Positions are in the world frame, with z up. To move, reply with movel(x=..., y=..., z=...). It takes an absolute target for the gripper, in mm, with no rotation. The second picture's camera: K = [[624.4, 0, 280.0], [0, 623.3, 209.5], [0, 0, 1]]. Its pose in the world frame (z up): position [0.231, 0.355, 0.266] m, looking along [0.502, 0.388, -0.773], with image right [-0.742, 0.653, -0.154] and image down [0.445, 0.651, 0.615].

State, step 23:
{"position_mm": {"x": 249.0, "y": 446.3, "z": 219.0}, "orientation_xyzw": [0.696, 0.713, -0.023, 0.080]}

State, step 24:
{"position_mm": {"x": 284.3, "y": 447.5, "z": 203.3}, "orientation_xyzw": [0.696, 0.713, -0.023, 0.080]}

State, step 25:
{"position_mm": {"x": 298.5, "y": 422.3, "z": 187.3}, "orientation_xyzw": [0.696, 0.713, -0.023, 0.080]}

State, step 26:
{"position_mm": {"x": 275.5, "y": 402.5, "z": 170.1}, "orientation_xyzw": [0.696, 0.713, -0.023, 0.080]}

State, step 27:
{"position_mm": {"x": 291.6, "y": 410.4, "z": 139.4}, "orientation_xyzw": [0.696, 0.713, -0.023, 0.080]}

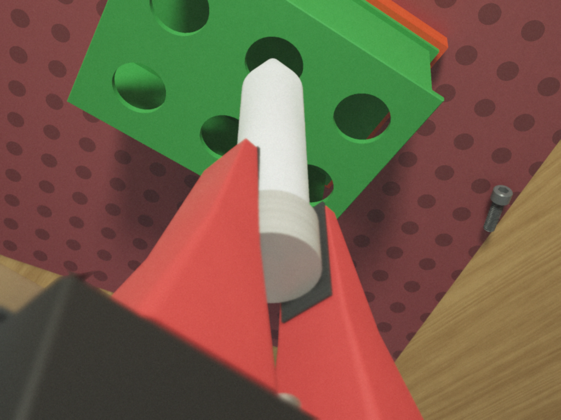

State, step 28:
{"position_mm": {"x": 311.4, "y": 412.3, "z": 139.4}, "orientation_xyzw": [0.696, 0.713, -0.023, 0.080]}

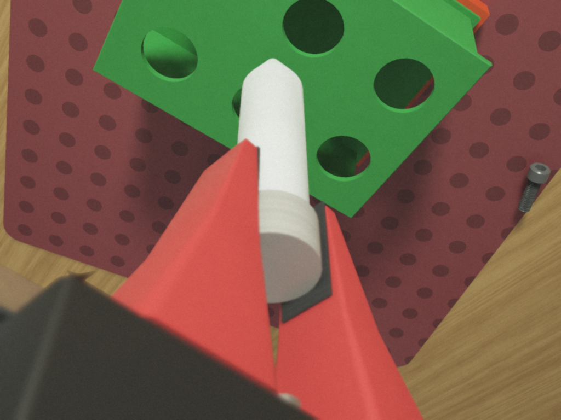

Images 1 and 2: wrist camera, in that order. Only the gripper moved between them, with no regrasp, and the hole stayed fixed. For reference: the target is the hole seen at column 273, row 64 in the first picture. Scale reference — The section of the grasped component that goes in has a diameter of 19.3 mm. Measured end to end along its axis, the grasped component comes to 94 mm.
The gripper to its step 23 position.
movel(x=249.0, y=446.3, z=219.0)
